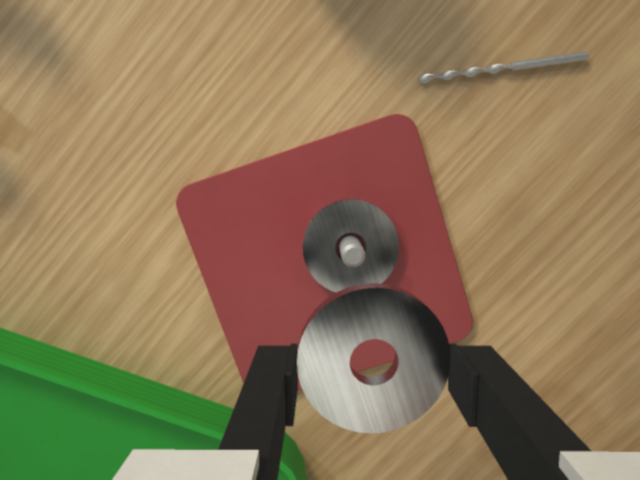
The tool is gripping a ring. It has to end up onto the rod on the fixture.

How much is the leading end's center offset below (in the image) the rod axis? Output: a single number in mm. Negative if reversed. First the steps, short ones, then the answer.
Leading end at (371, 354), rod at (353, 256)
Gap along the axis ≈ 43.3 mm
Pushed straight on, it lands at (357, 302)
Its miss has a component of 46.0 px toward the bottom of the picture
Scale that way ≈ 2.85 px/mm
Offset = 46.0 / 2.85 = 16.1 mm
Answer: 16.1
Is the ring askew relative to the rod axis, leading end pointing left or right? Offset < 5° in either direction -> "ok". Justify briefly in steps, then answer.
Leading end at (371, 354)
10 mm back along its center line: (377, 373)
If it were straight, that would be at (376, 373)
The difference has a component of 1.6 px right
At about 4.5 px/mm, that's 1.6 / 4.5 = 0.4 mm
Its tail end leans asin(0.4 / 10) = 2° that way, so its leading end points left
Answer: ok
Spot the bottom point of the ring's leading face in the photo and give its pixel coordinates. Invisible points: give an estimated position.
(369, 422)
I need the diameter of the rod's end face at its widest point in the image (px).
17 px
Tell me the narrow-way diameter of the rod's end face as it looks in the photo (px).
17 px
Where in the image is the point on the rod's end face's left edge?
(345, 256)
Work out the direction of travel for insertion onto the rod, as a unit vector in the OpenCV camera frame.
[0.02, -0.15, 0.99]
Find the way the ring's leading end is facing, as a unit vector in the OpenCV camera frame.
[-0.02, -0.15, 0.99]
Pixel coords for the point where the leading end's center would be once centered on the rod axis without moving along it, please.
(365, 290)
